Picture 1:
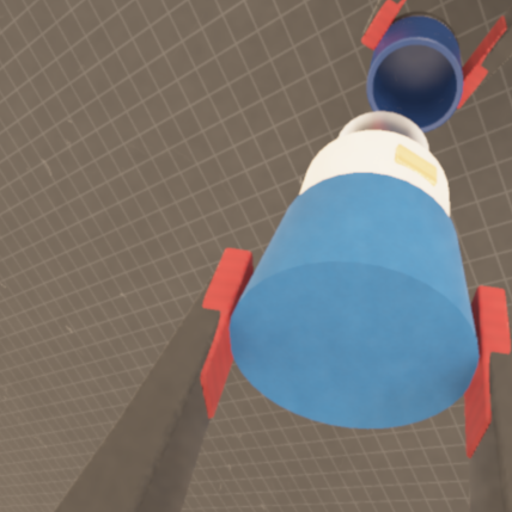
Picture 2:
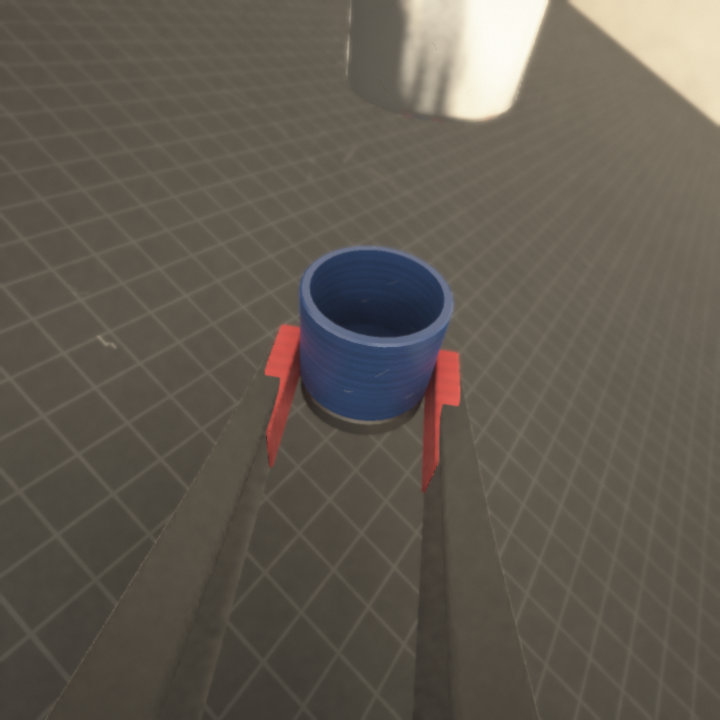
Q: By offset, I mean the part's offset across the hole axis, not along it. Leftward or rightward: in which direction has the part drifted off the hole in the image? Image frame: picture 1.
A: Leftward
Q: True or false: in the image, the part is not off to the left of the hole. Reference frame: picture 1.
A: False
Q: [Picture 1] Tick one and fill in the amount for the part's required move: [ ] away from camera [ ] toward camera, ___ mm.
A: Toward camera, 6.3 mm
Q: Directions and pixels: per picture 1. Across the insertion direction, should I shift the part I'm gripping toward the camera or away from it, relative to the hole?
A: I should shift it toward the camera.
